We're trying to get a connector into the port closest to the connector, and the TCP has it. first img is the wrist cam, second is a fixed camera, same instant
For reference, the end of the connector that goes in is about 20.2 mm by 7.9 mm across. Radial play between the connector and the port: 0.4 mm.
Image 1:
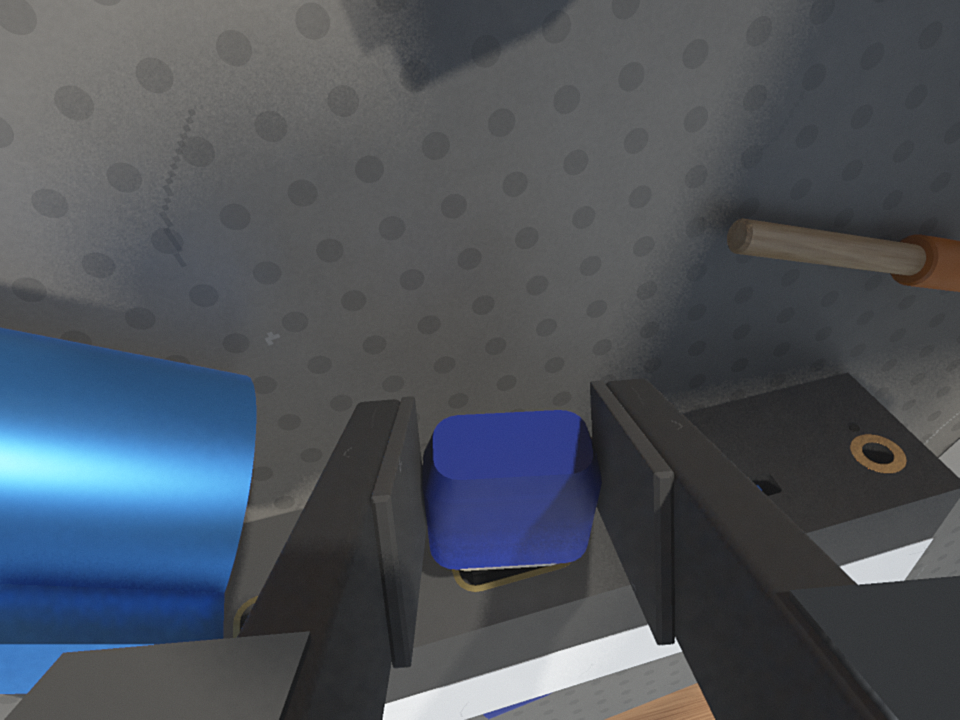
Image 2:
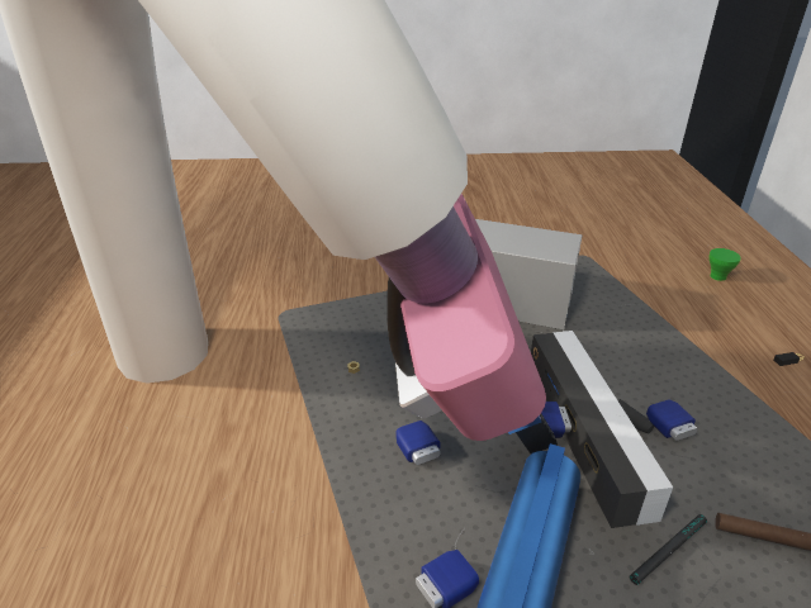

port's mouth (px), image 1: (513, 553)
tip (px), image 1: (506, 547)
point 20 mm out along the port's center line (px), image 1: (510, 486)
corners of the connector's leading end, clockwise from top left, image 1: (449, 531), (559, 525), (565, 565), (451, 572)
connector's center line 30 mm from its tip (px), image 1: (511, 447)
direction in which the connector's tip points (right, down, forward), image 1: [0.00, 0.70, 0.72]
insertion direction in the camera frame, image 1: [0.06, 0.75, 0.66]
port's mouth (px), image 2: (570, 418)
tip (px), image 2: (566, 419)
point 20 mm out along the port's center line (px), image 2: (544, 421)
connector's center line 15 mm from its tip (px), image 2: (547, 419)
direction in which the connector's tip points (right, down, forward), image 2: [0.99, 0.00, 0.16]
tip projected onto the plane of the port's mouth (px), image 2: (571, 418)
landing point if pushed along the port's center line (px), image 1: (507, 558)

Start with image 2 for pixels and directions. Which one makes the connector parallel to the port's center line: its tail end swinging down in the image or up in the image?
down

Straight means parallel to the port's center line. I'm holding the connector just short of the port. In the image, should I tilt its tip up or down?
Up

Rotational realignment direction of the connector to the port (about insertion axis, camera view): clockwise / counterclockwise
counterclockwise

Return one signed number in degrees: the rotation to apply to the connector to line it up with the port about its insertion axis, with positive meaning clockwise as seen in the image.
-11.8

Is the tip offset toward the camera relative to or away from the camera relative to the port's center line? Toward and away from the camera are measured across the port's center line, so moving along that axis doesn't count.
toward

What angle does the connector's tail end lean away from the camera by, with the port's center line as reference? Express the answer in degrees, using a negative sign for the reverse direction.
-2.5

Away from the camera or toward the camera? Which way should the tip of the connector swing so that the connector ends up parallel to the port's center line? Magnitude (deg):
toward, 2.5°

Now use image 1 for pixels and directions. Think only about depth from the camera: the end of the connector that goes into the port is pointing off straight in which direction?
Away from the camera
